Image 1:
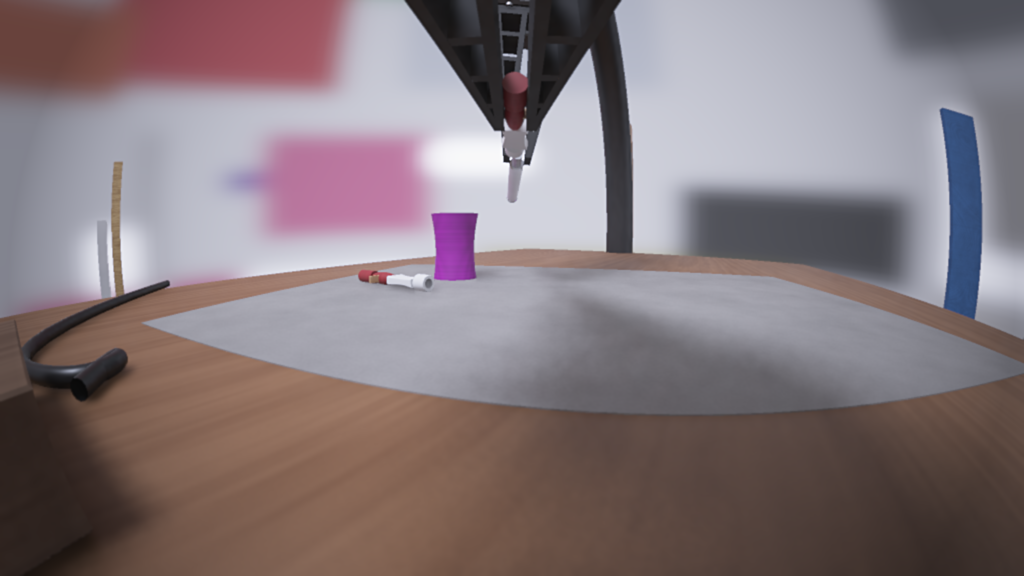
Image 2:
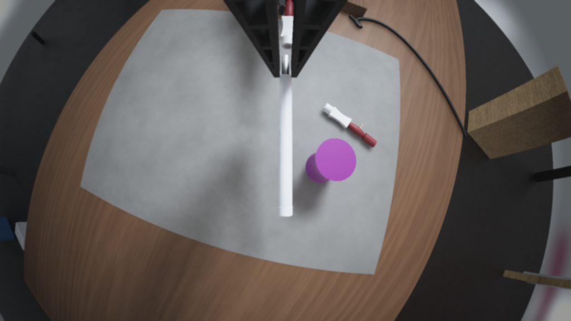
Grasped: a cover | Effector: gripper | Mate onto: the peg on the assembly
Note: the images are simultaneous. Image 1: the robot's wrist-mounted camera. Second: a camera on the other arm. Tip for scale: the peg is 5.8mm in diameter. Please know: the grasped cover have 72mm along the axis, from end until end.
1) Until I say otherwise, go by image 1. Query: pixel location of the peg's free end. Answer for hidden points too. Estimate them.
[517, 154]
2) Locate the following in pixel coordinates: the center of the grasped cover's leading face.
[514, 149]
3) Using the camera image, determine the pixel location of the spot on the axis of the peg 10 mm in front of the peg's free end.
[518, 148]
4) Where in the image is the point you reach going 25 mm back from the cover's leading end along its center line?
[514, 132]
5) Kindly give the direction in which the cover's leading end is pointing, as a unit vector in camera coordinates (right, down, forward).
[0.00, -0.03, 1.00]
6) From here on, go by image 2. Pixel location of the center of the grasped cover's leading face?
[288, 46]
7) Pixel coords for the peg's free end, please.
[285, 56]
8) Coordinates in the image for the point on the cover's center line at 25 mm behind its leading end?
[288, 24]
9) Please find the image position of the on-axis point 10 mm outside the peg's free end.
[285, 46]
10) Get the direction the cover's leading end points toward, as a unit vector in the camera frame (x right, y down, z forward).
[-0.03, 1.00, -0.06]
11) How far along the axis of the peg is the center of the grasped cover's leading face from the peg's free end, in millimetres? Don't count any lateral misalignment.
11 mm
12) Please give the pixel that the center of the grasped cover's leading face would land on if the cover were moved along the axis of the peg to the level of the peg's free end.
[288, 57]
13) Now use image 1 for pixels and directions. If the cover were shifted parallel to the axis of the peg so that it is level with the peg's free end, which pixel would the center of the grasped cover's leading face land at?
[513, 156]
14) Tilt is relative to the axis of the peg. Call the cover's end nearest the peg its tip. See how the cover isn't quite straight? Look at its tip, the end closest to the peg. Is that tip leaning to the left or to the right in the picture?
Right
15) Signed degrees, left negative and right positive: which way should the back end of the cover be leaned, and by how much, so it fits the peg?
+2°
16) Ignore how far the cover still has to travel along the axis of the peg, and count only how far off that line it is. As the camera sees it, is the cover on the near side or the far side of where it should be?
the near side
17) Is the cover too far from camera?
No
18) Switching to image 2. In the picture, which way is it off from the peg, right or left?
right
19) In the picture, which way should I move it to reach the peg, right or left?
left
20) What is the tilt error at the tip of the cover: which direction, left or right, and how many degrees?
Left, 2°
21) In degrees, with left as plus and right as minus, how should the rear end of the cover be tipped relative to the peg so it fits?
+2°
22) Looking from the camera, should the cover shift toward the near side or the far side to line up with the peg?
Near side
